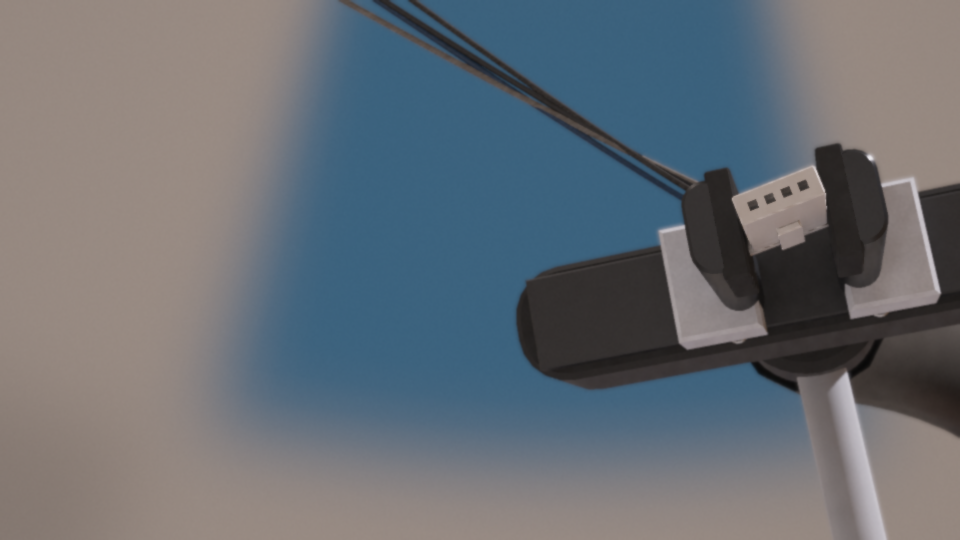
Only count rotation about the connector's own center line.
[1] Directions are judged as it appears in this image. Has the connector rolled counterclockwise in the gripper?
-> Yes
